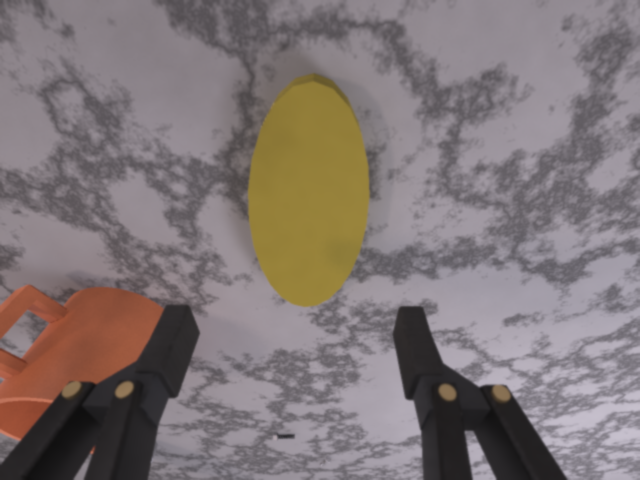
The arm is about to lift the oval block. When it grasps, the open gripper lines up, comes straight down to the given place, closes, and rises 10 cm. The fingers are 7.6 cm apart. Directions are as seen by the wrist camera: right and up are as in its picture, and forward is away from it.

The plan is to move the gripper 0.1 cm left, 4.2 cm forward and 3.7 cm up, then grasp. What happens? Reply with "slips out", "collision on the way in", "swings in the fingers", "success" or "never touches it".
never touches it
